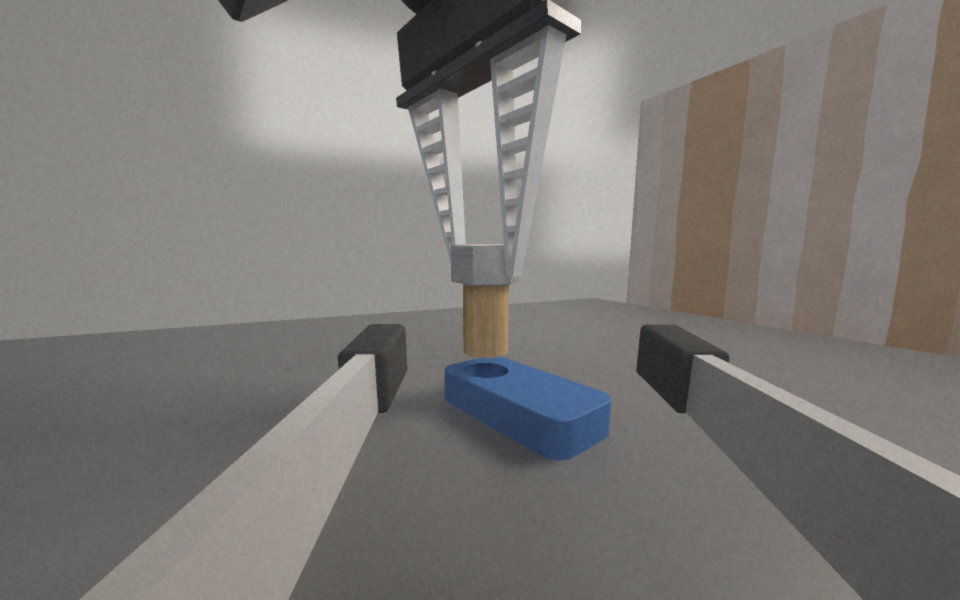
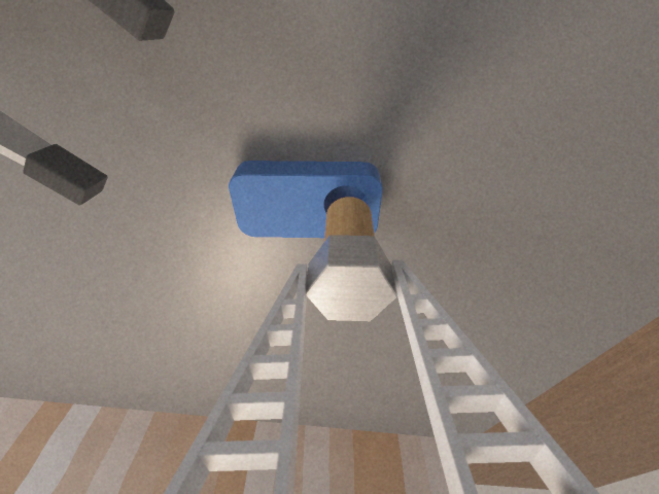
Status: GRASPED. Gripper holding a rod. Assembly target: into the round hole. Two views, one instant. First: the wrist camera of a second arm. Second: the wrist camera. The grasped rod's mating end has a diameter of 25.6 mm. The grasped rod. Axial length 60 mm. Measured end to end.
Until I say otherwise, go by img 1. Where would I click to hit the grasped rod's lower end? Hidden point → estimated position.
[485, 350]
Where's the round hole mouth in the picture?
[485, 369]
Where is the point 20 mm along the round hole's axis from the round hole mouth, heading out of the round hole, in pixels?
[486, 335]
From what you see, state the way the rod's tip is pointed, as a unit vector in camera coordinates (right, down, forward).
[0.00, 0.98, 0.18]
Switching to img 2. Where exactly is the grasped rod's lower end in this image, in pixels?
[348, 216]
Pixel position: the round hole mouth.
[345, 205]
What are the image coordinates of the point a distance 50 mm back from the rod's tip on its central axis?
[350, 278]
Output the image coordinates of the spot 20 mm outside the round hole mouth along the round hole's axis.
[346, 225]
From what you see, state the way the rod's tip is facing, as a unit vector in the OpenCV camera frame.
[0.04, -0.62, 0.78]
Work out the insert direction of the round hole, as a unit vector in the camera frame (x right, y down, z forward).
[0.02, -0.65, 0.76]
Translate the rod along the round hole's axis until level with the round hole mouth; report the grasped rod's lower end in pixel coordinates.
[348, 206]
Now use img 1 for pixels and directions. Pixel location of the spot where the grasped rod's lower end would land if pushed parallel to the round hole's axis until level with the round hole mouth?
[485, 368]
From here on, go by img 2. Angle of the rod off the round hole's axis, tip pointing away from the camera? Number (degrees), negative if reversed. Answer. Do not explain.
+2
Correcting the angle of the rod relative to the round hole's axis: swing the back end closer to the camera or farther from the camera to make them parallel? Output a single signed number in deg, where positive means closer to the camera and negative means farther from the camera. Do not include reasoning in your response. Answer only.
-2
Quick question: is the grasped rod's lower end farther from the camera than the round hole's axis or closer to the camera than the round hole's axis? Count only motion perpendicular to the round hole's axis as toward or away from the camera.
Farther
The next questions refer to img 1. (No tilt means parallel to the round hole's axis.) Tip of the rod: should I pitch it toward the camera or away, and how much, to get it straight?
Toward, 2°
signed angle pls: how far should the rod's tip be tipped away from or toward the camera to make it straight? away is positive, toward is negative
-2°
